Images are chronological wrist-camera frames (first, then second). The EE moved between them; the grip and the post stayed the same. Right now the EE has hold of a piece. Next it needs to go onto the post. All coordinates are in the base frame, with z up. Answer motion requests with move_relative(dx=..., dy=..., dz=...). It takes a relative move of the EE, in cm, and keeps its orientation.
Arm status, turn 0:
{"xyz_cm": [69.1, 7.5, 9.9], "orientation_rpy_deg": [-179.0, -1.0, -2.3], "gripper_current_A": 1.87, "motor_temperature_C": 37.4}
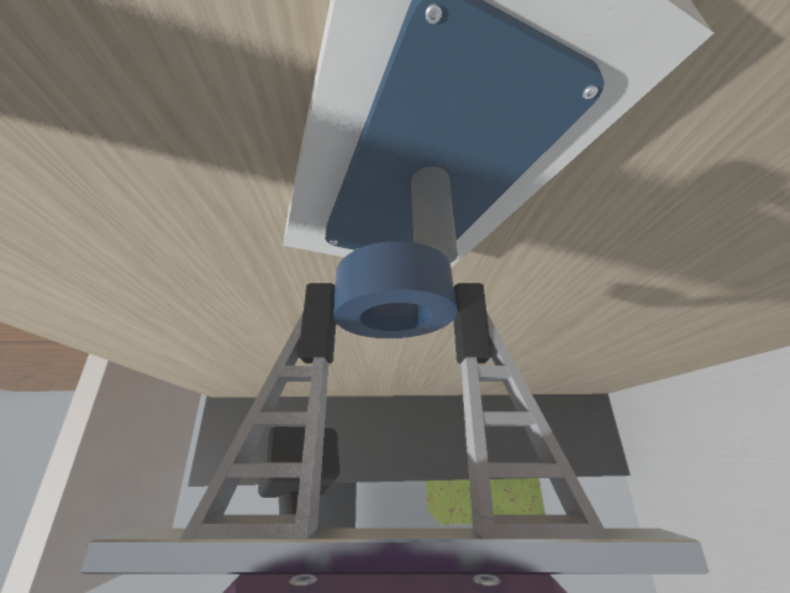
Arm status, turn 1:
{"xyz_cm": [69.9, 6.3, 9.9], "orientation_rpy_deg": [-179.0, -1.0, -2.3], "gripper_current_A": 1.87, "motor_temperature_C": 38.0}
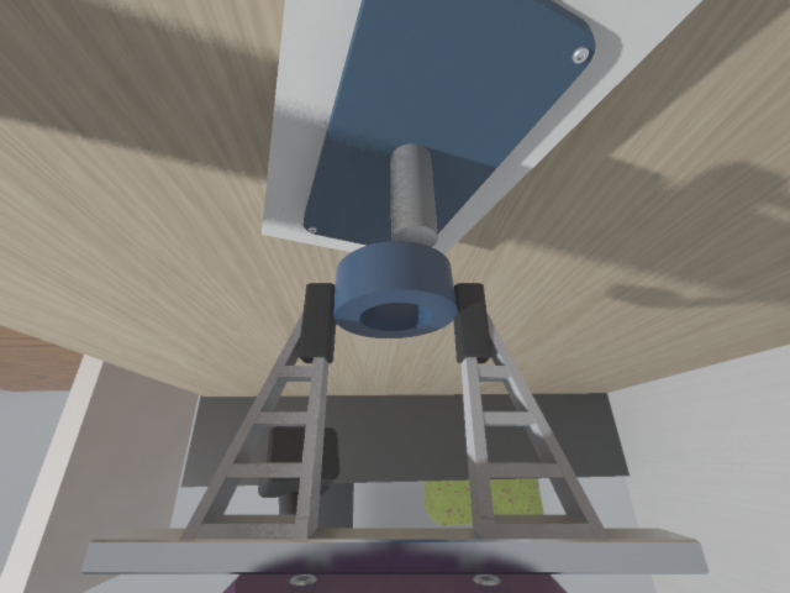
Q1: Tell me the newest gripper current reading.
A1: 1.87 A
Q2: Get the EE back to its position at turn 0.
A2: move_relative(dx=-0.8, dy=1.2, dz=0.0)
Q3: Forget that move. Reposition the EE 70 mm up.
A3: move_relative(dx=0.0, dy=0.0, dz=7.0)
